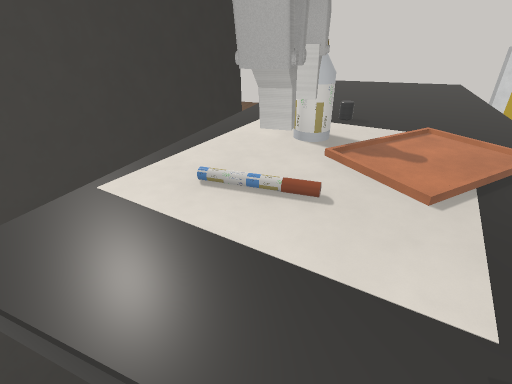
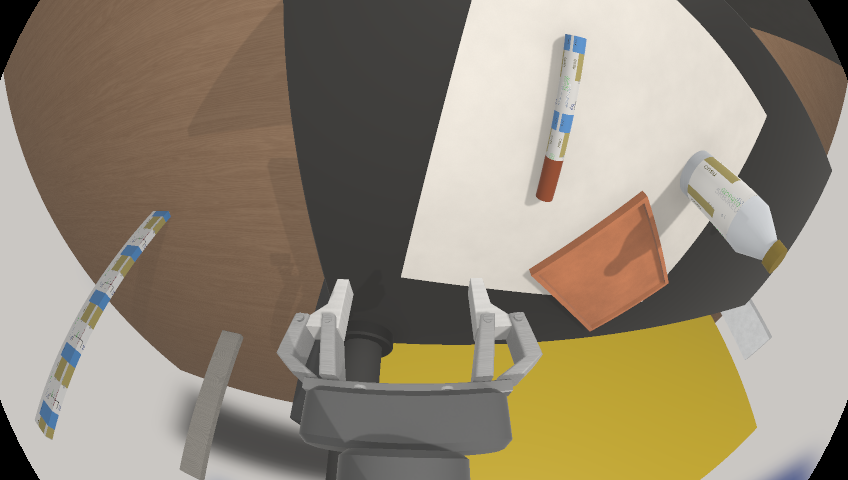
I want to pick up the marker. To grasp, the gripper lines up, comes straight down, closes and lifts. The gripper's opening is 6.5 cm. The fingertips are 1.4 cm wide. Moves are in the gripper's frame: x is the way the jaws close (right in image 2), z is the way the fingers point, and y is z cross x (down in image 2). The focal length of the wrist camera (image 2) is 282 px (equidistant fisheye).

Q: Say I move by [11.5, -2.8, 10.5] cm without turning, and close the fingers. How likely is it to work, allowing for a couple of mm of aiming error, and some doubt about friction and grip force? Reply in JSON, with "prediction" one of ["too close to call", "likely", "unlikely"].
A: {"prediction": "likely"}

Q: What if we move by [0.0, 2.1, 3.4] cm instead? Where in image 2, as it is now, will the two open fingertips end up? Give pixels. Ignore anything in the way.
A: [365, 268] and [460, 266]

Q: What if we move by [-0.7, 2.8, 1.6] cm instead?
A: [353, 294] and [450, 294]

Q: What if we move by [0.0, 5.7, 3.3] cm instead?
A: [373, 299] and [457, 299]

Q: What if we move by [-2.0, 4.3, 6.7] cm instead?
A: [353, 257] and [430, 256]

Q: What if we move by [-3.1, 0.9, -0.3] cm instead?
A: [305, 298] and [413, 300]

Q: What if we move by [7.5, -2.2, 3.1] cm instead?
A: [482, 218] and [580, 219]

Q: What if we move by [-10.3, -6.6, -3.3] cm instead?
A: [130, 240] and [210, 237]

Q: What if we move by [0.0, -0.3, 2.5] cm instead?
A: [357, 252] and [464, 251]
